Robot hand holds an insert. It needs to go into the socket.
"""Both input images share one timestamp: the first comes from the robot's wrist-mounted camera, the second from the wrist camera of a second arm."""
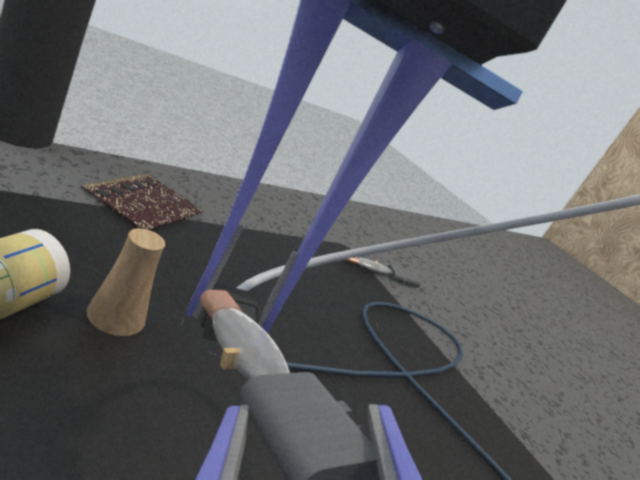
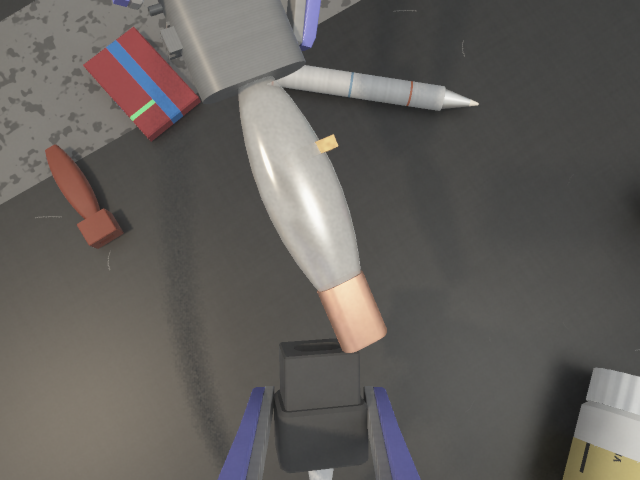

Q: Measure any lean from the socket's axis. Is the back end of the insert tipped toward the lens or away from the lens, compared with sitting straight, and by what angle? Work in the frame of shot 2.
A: Toward the lens, 3°
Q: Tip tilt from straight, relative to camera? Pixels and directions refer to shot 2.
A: 3° away from the camera.
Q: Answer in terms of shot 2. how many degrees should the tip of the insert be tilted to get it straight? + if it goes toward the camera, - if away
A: +3°
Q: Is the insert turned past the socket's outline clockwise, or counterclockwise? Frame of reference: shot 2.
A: counterclockwise
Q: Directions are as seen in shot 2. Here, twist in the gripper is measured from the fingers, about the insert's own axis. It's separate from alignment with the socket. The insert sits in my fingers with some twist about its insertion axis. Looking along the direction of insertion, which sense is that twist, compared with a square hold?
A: Clockwise
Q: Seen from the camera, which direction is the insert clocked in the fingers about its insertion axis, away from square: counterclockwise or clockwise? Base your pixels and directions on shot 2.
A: clockwise
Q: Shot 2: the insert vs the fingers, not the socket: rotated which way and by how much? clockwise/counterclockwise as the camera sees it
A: clockwise, 14°
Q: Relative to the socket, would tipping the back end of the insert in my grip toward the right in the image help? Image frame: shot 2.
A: Yes
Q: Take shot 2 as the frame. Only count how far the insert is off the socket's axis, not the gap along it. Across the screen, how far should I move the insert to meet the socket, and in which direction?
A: 9.8 mm to the left
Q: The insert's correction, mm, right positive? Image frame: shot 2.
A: -9.8 mm
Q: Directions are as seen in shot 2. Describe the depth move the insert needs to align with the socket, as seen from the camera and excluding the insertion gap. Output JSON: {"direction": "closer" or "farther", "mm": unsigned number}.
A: {"direction": "farther", "mm": 8.7}
